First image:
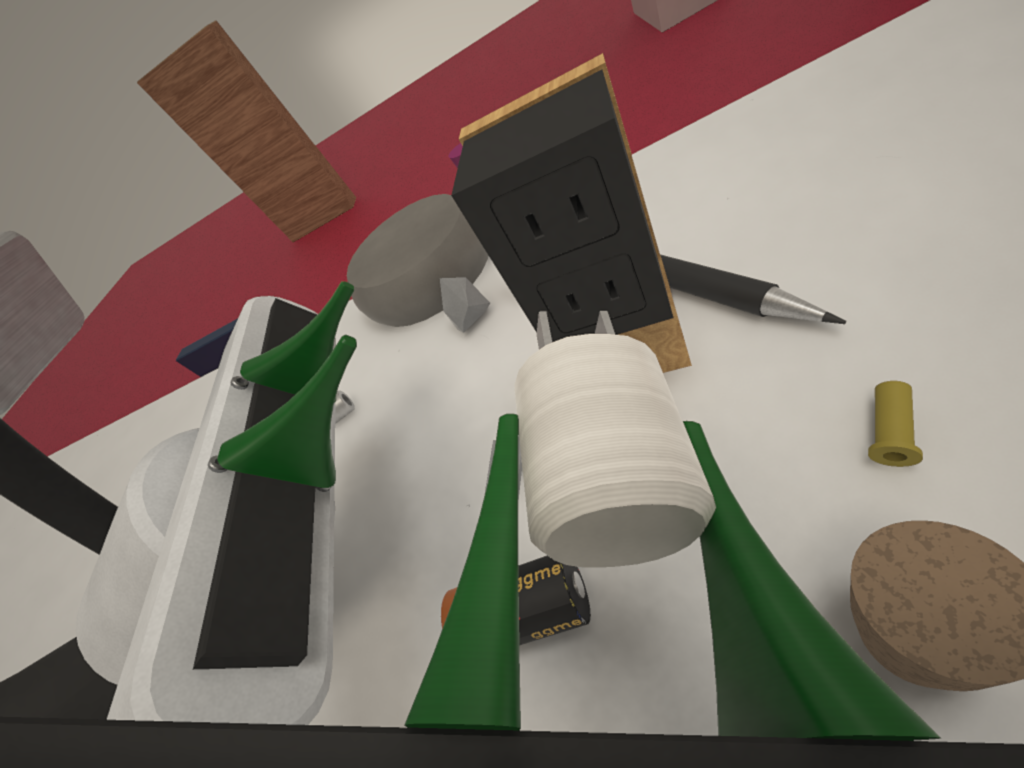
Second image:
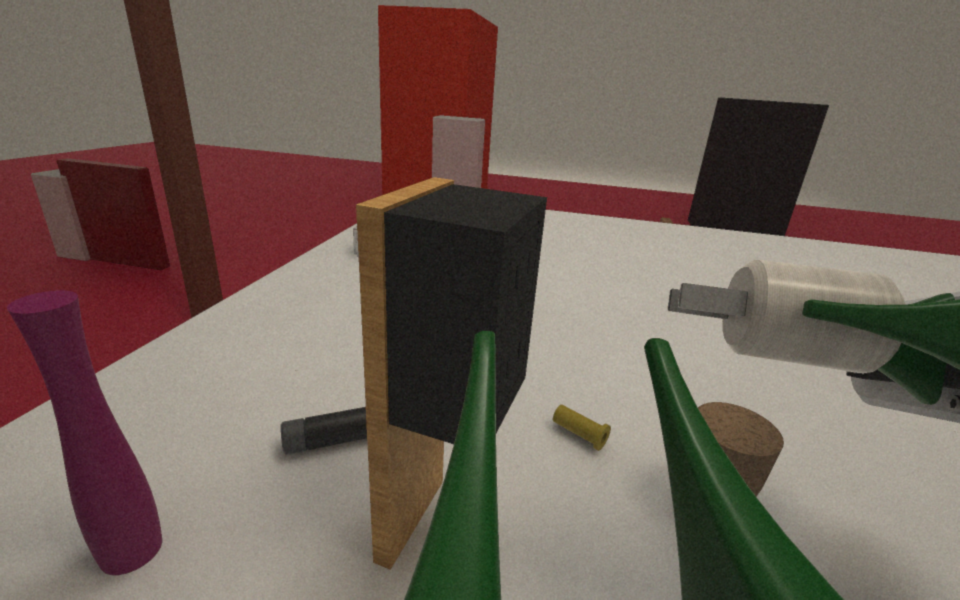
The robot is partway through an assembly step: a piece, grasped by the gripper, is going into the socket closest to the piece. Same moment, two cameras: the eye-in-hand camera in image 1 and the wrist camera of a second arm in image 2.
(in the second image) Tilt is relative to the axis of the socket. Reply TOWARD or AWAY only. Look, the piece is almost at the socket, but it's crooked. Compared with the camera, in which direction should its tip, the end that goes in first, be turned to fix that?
AWAY
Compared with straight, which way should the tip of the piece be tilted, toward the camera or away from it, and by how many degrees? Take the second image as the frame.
Away from the camera, 7°
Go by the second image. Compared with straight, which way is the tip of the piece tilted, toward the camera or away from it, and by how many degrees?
Toward the camera, 7°
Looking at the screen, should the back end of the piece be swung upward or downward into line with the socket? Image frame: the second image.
downward
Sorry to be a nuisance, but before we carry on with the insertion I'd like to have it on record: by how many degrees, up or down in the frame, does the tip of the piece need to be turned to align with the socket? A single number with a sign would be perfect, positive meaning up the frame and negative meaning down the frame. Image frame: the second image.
+3°
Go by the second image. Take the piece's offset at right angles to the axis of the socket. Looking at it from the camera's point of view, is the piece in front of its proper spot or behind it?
behind
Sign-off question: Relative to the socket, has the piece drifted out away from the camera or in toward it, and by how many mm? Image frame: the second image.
Out away from the camera, 2.3 mm
